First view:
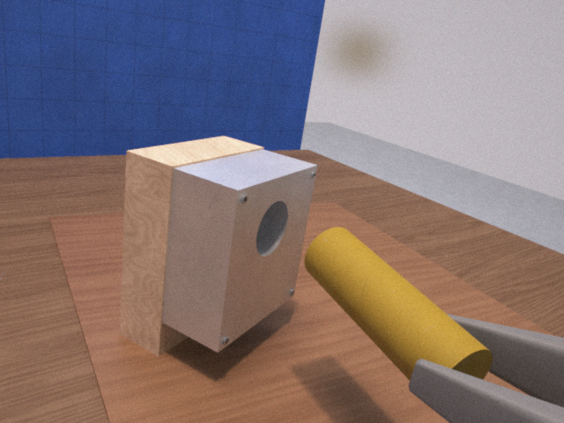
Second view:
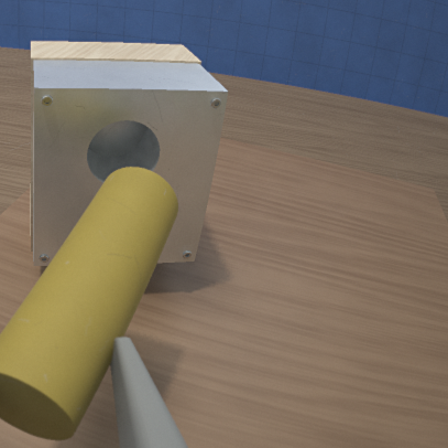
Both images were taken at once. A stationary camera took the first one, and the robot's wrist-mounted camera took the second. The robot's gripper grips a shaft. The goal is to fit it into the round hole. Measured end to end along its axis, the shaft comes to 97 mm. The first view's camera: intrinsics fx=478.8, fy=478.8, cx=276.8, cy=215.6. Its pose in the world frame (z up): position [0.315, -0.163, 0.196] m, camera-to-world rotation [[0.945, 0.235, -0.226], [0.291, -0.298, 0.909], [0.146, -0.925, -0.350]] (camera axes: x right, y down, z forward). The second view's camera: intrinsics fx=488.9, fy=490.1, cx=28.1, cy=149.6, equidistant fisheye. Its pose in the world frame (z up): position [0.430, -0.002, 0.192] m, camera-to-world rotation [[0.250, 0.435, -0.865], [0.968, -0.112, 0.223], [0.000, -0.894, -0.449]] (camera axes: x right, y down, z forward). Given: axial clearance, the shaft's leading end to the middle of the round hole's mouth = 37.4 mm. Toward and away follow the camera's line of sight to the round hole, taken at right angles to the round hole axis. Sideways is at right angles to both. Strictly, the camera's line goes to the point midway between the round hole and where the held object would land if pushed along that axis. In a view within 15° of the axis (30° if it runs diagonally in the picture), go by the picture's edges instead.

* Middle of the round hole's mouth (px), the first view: (272, 228)
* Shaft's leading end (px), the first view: (329, 252)
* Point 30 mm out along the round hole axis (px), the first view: (317, 245)
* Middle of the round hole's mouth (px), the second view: (123, 154)
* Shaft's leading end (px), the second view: (139, 201)
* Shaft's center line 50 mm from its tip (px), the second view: (91, 289)
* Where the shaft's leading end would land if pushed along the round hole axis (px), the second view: (123, 157)
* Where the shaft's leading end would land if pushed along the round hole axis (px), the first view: (272, 230)

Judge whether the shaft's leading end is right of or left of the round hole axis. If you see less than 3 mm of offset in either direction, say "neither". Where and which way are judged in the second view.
neither

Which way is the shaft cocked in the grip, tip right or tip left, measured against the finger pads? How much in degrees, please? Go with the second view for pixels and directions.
Right, 28.1°

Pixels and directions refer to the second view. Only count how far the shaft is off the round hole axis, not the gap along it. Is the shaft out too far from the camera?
Yes

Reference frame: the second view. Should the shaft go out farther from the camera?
No

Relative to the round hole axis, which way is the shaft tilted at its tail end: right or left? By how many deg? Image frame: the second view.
Left, 28.5°

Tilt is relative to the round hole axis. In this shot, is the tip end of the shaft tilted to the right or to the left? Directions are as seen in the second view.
It's tilted to the right.

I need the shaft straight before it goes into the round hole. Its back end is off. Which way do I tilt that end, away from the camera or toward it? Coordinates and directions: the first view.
Away from the camera.

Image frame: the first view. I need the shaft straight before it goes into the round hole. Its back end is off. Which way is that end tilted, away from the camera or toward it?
Toward the camera.
